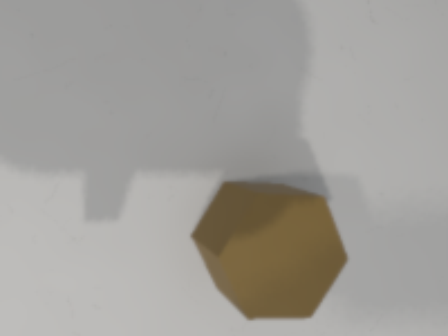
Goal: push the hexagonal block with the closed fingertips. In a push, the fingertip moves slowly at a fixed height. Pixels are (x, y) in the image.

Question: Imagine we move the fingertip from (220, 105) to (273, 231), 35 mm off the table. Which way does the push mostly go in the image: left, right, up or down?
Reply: down

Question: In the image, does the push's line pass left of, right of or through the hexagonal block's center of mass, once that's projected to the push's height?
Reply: Through it

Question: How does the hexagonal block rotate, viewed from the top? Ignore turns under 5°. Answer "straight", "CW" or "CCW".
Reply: straight
